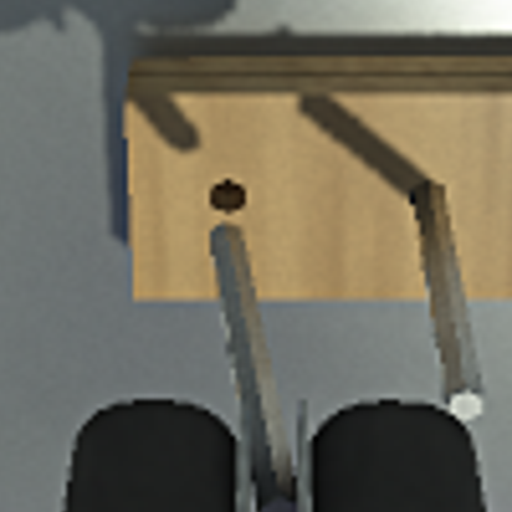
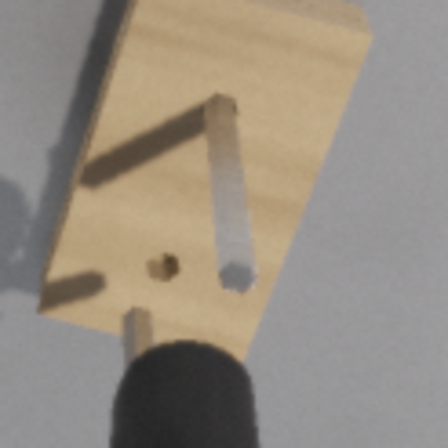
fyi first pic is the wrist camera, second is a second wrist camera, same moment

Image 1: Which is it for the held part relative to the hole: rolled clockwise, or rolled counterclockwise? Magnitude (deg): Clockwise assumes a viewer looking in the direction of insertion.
Can't tell exactly from this view: somewhere between 11° clockwise and 19° counterclockwise. I'd look again from closer, or from another side.

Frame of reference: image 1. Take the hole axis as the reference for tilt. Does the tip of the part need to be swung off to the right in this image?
Yes.

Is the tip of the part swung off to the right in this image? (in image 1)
No.

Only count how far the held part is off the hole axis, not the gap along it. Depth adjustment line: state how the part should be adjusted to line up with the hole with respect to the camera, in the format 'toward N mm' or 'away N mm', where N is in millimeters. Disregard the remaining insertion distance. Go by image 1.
away 2.9 mm

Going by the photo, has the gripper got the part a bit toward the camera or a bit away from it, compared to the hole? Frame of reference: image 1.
A bit toward the camera, 2.9 mm.
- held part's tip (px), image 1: [225, 236]
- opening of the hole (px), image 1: [228, 197]
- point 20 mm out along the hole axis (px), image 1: [222, 316]
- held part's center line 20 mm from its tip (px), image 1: [252, 372]
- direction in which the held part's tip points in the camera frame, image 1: [-0.11, -0.39, 0.92]
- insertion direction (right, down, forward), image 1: [0.02, -0.39, 0.92]
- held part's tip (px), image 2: [137, 320]
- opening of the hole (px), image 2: [162, 267]
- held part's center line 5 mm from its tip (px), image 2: [139, 343]
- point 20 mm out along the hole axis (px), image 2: [165, 379]
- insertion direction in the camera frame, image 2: [0.02, -0.39, 0.92]
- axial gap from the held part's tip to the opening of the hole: 11.4 mm
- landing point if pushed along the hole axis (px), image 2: [138, 259]
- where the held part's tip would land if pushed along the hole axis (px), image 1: [228, 172]
